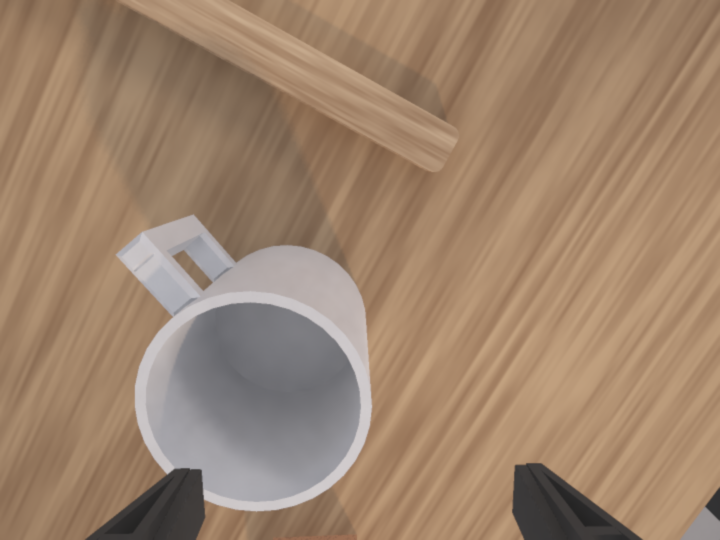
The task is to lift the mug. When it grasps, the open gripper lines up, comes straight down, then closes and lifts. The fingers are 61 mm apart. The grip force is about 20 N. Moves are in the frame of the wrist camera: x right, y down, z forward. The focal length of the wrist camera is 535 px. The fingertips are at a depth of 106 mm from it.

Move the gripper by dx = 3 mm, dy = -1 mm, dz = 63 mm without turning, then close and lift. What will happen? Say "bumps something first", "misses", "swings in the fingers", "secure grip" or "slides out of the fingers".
misses

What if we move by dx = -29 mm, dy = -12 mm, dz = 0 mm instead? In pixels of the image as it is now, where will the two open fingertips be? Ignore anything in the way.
[56, 432] and [365, 428]

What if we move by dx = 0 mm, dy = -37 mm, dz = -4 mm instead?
[198, 308] and [518, 304]

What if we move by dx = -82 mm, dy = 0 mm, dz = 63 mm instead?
[2, 409] and [197, 407]

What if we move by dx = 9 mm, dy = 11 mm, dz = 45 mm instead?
[282, 463] and [498, 460]

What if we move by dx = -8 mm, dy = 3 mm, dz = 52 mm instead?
[228, 428] and [435, 425]

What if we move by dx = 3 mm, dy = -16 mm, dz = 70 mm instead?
[276, 354] and [462, 351]
